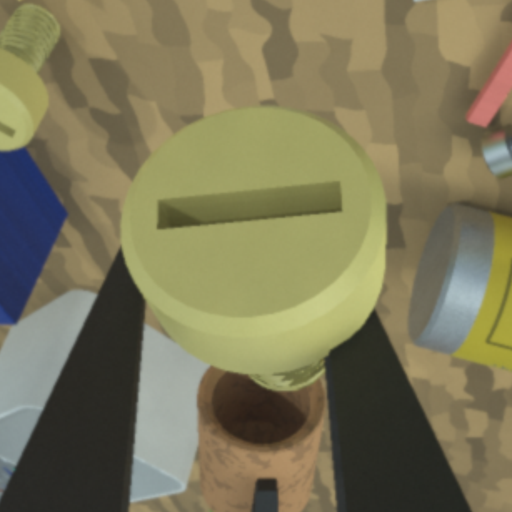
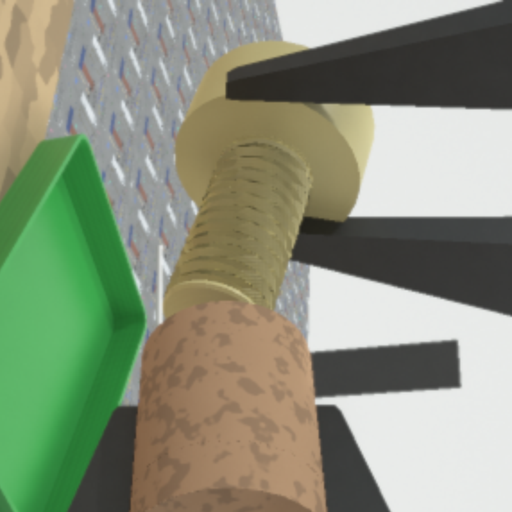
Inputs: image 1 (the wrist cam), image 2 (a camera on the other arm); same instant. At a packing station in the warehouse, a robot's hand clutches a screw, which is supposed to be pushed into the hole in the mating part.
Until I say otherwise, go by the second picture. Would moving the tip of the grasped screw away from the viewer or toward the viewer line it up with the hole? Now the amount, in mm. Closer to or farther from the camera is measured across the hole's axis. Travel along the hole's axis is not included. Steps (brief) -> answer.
The second picture: tip at [212, 321], hole at [225, 363]
The first picture: tip at [285, 345], hole at [261, 396]
Let g be the gap along the axis, d the offset away from the second picture's camera, and s the offset to the right in the second picture
s ≈ -2.2 mm
In the second picture it looks 7.4 mm out along the axis: 0.71 g - 0.71 d - 0.01 s = 7.4
In the first picture it looks 4.2 mm across the axis (right is positive): 1.0 d + 0.08 s = 4.2
Solving: g = 14.8 mm, d = 4.4 mm
Final answer: 4.4 mm toward

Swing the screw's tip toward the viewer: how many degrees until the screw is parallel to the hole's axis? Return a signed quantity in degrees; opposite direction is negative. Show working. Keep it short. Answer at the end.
Tip at [212, 321]
50 mm back along its center line: [279, 134]
If it were straight, that would be at [212, 164]
The difference has a component of 35.4 px toward the viewer
At about 4.28 px/mm, that's 35.4 / 4.28 = 8.3 mm
Its tail end leans asin(8.3 / 50) = 10° that way, so its tip points away from the viewer
Final answer: 10

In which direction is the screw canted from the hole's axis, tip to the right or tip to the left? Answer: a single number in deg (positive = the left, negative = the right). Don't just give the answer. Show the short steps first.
Tip at [212, 321]
50 mm back along its center line: [279, 134]
If it were straight, that would be at [212, 164]
The difference has a component of 65.7 px to the right
At about 4.75 px/mm, that's 65.7 / 4.75 = 13.8 mm
Its tail end leans asin(13.8 / 50) = 16° that way, so its tip points to the left
Final answer: 16
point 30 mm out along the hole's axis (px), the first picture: [267, 305]
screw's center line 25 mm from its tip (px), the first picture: [272, 294]
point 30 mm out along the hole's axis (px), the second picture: [224, 248]
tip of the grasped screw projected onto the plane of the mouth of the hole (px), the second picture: [212, 382]
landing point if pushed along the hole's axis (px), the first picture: [281, 387]
